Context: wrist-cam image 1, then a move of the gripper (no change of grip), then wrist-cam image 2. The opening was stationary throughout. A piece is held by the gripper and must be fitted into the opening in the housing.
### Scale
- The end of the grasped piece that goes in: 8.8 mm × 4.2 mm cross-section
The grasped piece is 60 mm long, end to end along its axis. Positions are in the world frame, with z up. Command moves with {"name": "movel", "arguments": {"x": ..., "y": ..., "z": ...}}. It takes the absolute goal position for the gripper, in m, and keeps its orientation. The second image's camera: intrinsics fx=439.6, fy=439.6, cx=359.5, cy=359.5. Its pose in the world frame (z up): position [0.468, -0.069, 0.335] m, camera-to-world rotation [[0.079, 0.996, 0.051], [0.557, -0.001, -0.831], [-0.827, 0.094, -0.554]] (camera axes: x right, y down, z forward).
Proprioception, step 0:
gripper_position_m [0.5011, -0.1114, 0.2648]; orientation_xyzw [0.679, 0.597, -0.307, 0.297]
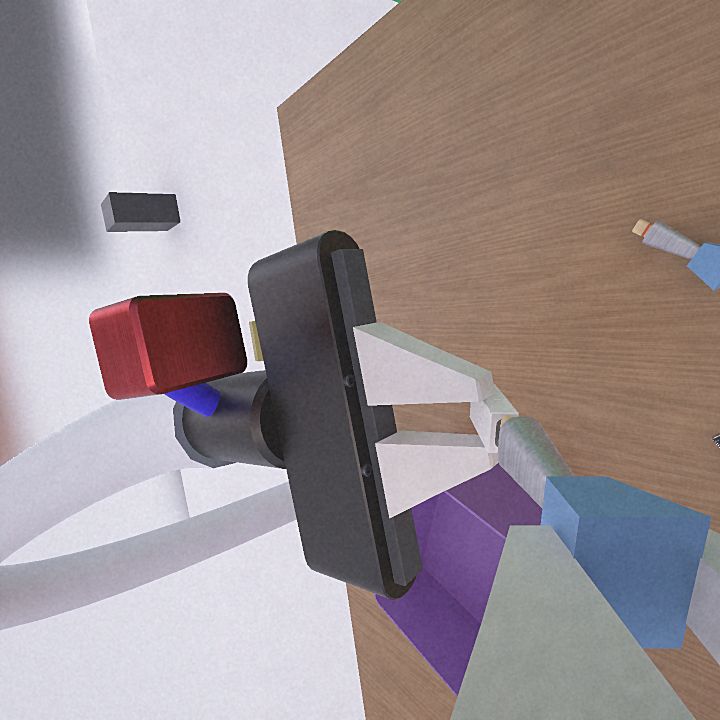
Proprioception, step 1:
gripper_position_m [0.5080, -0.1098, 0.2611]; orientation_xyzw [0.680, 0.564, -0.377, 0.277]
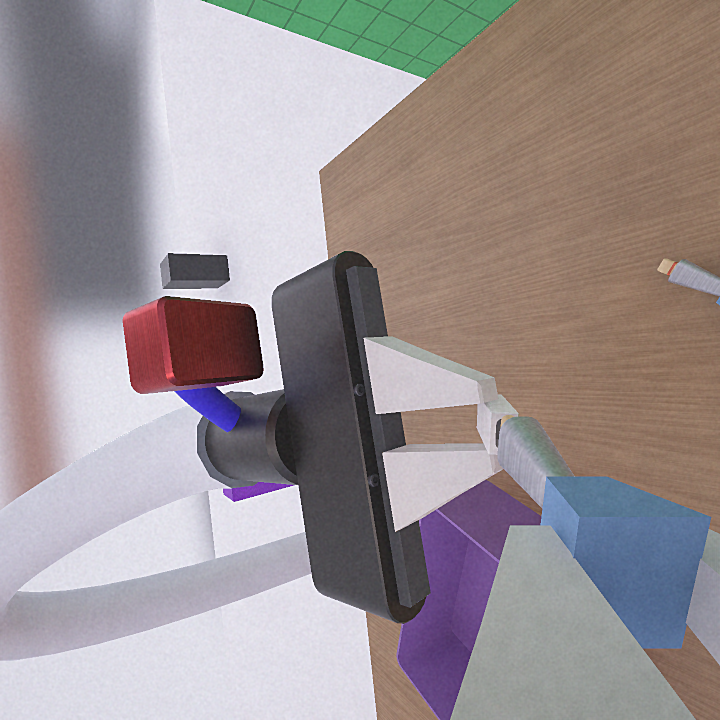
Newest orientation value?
[0.680, 0.564, -0.377, 0.277]
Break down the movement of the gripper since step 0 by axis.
[0.0069, 0.0016, -0.0037]
